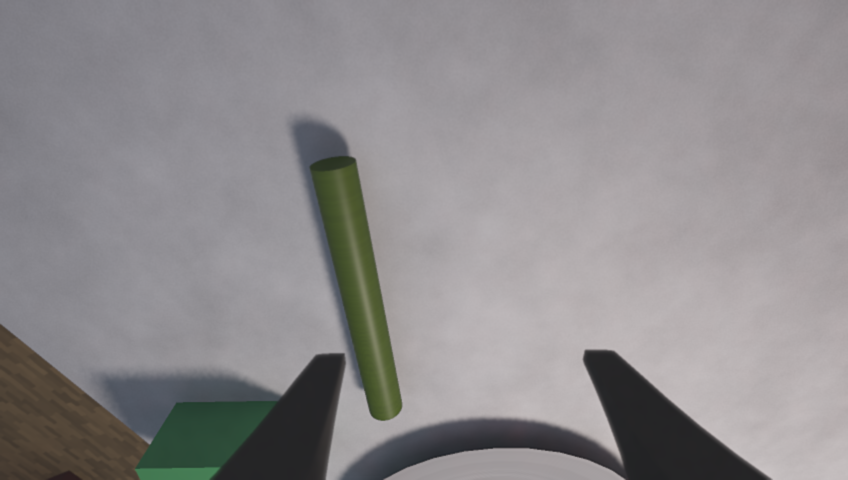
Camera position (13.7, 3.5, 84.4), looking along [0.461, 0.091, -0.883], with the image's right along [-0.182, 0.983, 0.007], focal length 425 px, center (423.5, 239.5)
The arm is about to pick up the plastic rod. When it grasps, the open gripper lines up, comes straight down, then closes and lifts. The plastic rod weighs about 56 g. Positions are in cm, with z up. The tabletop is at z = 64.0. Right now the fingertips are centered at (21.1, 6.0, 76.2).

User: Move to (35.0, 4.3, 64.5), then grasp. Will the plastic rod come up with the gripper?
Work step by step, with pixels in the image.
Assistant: Open fingertips: (327, 384) and (422, 382)
Their height above the table: 0.5 cm
Way in: clear.
The fingers overlap it by 1.7 cm from their tips.
Width at the pads: 2.1 cm
Once gripped, the pads press on it head-on.
Weight: about 56 g
Center of mass: (363, 304), 6.8 cm horizontally from the middle of where it's gripped
The pads can hold that.
Answer: Yes.
